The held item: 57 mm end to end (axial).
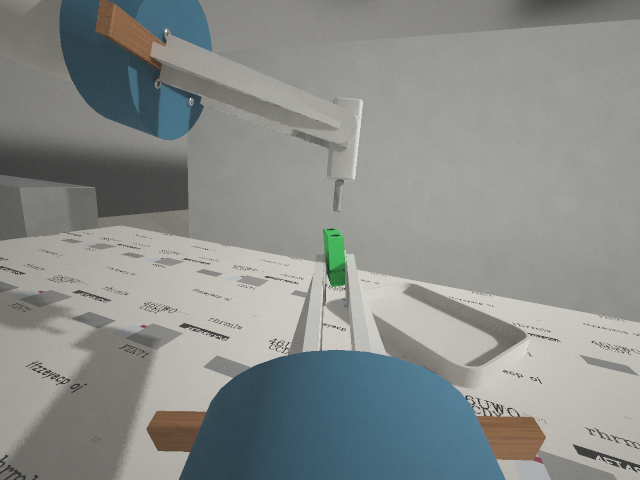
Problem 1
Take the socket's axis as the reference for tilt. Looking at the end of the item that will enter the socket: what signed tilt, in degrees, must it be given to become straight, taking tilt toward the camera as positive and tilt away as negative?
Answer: -3°
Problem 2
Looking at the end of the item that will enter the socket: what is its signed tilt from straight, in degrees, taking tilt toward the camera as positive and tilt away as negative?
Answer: 3°
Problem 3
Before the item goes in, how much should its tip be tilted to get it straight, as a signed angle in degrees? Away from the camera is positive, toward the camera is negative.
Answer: +3°
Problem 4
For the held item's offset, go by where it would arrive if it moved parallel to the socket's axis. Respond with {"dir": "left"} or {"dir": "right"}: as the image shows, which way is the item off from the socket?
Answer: {"dir": "right"}
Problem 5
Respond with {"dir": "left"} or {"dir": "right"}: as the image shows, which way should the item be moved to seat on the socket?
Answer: {"dir": "left"}
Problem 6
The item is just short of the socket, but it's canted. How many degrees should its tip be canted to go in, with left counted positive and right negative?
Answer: -8°
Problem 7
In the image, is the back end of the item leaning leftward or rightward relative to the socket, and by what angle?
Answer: Rightward, 8°
